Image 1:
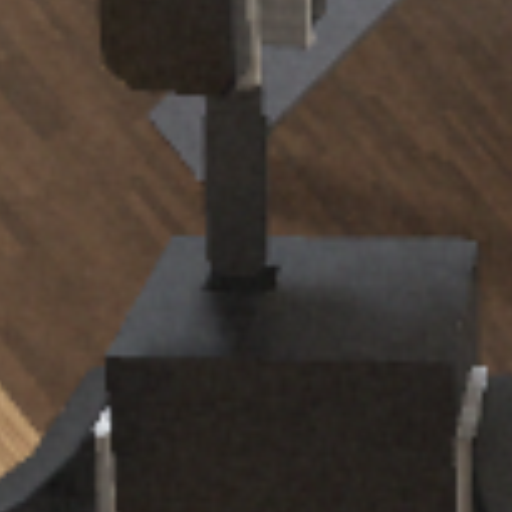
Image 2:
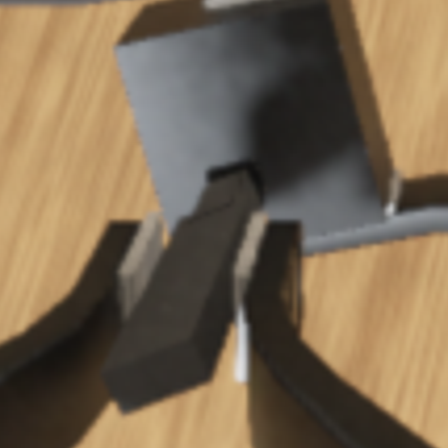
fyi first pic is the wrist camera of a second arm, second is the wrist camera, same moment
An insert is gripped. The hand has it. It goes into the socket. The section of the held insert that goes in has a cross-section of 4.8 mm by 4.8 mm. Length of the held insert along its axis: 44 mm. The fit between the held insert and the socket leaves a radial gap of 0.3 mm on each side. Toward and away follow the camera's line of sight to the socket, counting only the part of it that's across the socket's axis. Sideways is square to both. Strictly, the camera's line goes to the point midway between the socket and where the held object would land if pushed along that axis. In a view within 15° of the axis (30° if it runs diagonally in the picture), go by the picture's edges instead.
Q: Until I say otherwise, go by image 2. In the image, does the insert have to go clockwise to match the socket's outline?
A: Yes.
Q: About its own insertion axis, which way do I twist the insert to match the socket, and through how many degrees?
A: Clockwise, through 10 degrees.
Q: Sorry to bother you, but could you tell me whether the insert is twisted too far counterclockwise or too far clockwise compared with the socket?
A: Counterclockwise
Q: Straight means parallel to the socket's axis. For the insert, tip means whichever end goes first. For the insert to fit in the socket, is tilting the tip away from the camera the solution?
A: No
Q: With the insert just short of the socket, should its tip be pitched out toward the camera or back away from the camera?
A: Out toward the camera
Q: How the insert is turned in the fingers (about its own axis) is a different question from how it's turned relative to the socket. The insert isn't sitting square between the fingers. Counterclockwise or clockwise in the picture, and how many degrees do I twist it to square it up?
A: Clockwise, 23°
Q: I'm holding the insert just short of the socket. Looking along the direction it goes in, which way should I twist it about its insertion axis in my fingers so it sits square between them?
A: Clockwise
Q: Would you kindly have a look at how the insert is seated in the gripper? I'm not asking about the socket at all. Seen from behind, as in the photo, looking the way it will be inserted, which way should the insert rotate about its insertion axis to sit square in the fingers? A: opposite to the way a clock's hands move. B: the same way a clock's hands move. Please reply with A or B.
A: B
